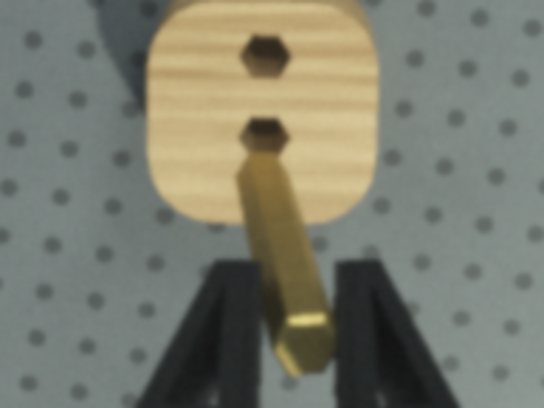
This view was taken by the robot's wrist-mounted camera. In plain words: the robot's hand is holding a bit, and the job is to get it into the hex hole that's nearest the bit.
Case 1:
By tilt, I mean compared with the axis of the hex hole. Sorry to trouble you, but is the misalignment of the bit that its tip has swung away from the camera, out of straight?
Yes

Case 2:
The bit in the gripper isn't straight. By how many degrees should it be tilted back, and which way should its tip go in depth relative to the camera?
2.6°, tip toward the camera

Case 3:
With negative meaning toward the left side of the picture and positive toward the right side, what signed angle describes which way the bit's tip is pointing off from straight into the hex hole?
-7.3°

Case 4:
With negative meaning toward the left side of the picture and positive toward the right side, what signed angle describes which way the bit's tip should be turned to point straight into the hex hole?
+7.3°

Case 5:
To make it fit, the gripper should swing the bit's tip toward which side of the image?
Right

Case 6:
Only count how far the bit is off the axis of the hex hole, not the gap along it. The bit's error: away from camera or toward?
Toward the camera.

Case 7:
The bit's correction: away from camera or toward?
Away from the camera.

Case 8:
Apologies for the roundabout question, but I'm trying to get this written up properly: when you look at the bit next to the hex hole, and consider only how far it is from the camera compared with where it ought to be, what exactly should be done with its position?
Move it farther from the camera
